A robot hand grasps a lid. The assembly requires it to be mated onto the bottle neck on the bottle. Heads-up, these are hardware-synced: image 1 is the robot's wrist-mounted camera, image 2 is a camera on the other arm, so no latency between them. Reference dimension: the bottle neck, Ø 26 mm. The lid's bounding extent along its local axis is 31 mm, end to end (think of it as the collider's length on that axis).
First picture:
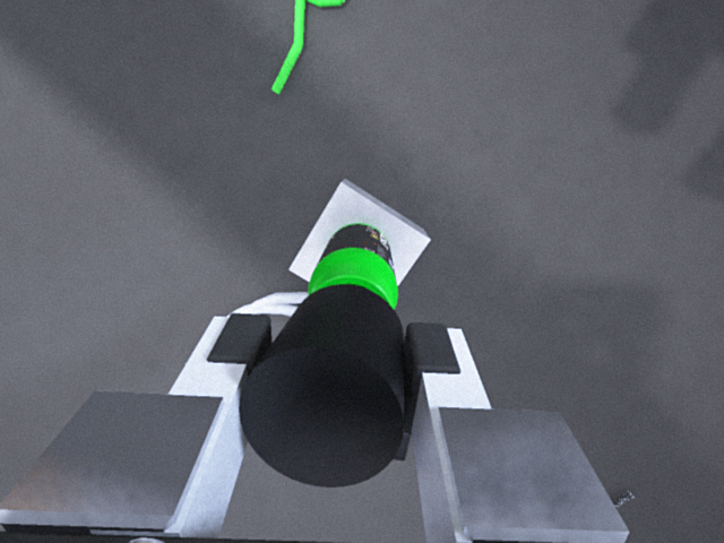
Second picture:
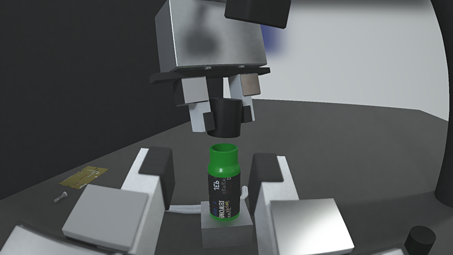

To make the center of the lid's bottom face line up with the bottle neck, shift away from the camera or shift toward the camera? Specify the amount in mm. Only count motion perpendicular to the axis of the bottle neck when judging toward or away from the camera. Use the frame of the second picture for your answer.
0.1 mm away
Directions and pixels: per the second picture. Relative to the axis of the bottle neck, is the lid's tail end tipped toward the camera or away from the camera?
Away
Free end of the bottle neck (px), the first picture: [349, 318]
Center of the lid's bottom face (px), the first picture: [346, 338]
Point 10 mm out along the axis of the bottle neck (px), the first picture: [346, 334]
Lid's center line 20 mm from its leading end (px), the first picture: [331, 383]
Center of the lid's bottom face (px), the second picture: [223, 134]
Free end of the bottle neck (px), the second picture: [223, 147]
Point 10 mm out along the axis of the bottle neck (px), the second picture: [223, 136]
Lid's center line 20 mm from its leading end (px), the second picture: [224, 111]
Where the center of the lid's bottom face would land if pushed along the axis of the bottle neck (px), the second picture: [223, 147]
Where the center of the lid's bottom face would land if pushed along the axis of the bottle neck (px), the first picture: [349, 318]
